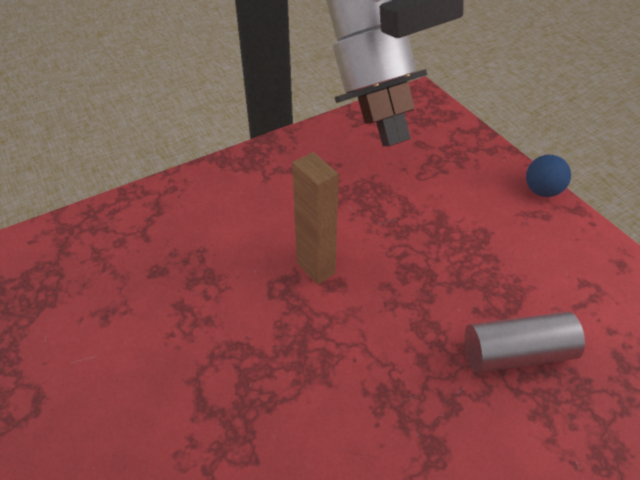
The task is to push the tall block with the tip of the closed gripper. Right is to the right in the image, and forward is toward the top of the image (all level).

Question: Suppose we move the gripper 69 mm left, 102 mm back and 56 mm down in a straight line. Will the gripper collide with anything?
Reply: Yes
